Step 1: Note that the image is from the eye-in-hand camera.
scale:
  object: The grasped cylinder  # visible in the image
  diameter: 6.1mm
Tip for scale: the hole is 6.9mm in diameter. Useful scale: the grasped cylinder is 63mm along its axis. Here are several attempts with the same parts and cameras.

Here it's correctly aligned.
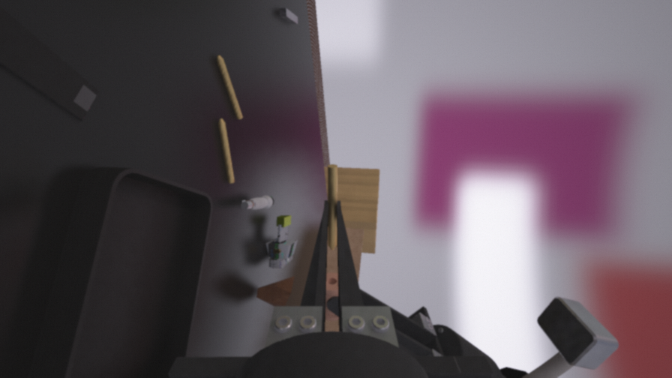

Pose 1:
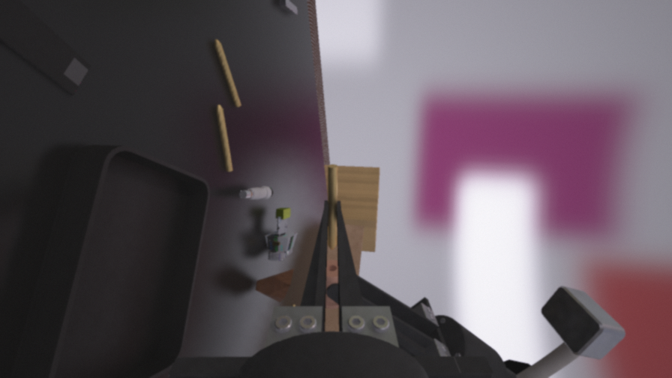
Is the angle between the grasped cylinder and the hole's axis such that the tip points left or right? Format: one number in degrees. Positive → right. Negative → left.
-0.1

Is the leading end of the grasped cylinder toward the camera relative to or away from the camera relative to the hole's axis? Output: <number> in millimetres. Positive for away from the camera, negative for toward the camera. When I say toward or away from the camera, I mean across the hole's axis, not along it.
+0.1

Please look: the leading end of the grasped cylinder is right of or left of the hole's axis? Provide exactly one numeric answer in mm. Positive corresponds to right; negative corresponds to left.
0.0

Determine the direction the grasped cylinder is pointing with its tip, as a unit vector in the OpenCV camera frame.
[-0.01, 0.91, 0.42]

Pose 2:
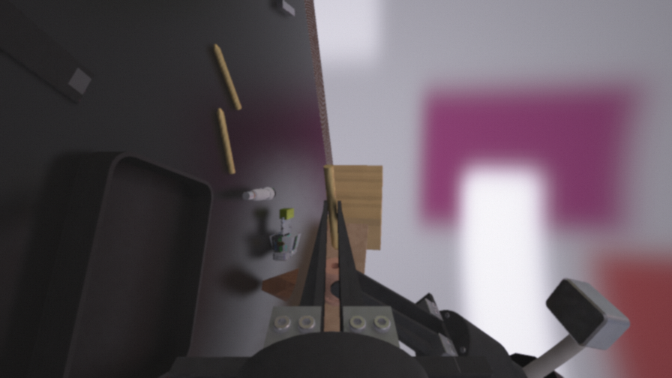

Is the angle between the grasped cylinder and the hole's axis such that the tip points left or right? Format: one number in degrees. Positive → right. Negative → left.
+3.1

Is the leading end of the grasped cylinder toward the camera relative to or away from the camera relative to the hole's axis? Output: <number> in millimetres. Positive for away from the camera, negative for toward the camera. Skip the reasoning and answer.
-3.0

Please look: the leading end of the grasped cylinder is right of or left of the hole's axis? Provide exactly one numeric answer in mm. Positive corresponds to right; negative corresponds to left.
+1.1

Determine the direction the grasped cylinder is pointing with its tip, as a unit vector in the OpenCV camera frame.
[0.08, 0.90, 0.42]

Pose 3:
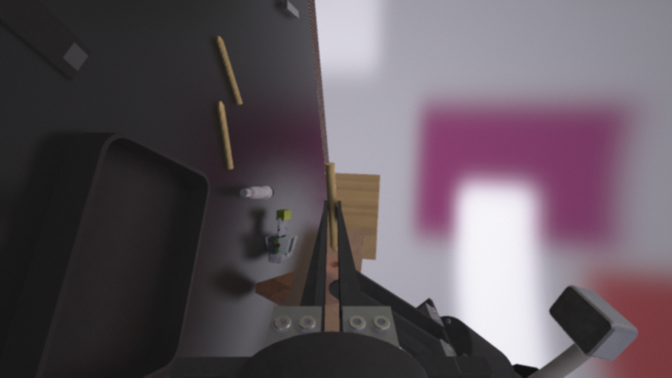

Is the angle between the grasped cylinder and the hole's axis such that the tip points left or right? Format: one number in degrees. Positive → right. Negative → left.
+3.2

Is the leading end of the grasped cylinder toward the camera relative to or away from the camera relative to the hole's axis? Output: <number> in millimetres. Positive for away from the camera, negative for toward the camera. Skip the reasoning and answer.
+0.4

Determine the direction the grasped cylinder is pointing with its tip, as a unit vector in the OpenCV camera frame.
[0.05, 0.94, 0.33]

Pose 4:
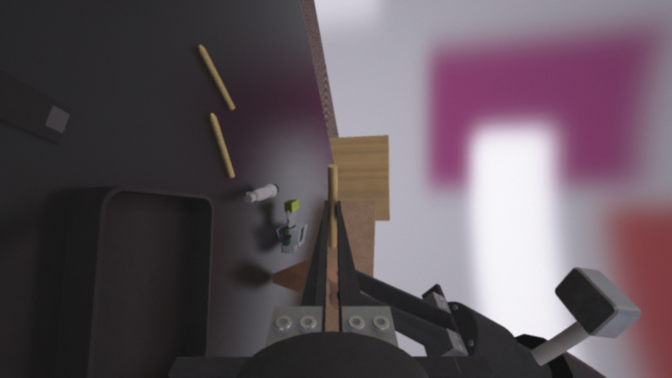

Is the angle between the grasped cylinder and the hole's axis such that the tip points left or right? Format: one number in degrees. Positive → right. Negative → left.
-6.1

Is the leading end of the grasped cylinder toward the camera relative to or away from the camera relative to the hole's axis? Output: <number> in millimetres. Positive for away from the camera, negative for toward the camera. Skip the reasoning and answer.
+1.9

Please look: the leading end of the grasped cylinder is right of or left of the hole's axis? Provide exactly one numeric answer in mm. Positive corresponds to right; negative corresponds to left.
-3.8

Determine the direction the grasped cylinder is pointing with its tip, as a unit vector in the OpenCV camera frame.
[-0.01, 0.91, 0.42]
